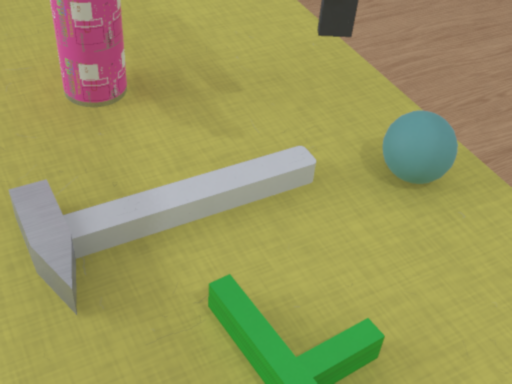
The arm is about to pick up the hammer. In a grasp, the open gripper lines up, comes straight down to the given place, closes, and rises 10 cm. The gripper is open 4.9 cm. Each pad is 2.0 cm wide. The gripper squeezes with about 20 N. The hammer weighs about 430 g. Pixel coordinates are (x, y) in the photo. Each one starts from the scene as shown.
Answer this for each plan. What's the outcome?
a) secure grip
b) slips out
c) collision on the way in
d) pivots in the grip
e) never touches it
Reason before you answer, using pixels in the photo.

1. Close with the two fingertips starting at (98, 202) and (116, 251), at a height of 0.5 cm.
Way in: clear.
The fingers overlap it by 1.4 cm from their tips.
Width at the pads: 2.4 cm
Once gripped, the pads press on it head-on.
Weight: about 430 g
Center of mass: (64, 231), 2.8 cm horizontally from the middle of where it's gripped
The pads can hold that.
Answer: a

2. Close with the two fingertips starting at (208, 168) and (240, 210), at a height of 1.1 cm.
Way in: clear.
The fingers overlap it by 0.8 cm from their tips.
Width at the pads: 2.3 cm
Once gripped, the pads press on it head-on.
Weight: about 430 g
Center of mass: (64, 231), 11.4 cm horizontally from the middle of where it's gripped
That's more twist than the pads can resist.
Answer: d

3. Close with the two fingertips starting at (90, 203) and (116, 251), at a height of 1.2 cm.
Way in: clear.
The fingers overlap it by 0.7 cm from their tips.
Width at the pads: 2.3 cm
Once gripped, the pads press on it head-on.
Weight: about 430 g
Center of mass: (64, 231), 2.4 cm horizontally from the middle of where it's gripped
The pads can hold that.
Answer: a
